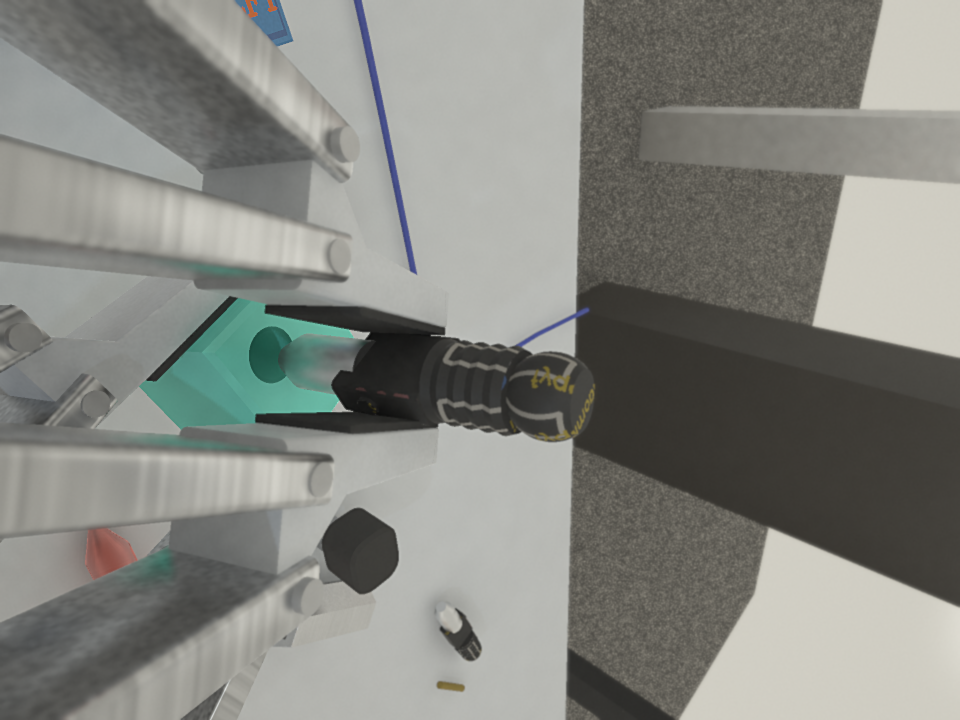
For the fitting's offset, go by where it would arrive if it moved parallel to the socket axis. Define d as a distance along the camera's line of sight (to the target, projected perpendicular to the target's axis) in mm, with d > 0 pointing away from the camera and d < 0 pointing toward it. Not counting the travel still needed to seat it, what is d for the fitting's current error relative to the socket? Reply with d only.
3.8

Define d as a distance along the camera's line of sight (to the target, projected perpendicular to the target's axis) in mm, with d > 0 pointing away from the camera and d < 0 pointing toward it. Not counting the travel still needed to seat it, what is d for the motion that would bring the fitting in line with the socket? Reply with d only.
-3.8

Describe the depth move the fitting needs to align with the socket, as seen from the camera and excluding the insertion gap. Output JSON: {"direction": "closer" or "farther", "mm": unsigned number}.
{"direction": "closer", "mm": 3.8}

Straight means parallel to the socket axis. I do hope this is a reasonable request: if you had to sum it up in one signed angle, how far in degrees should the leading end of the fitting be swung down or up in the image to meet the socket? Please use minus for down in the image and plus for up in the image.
-3°

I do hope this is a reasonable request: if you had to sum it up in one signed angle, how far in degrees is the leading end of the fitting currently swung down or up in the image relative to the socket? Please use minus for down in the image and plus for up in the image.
+3°

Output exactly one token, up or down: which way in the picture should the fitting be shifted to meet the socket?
up

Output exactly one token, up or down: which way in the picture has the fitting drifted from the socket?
down
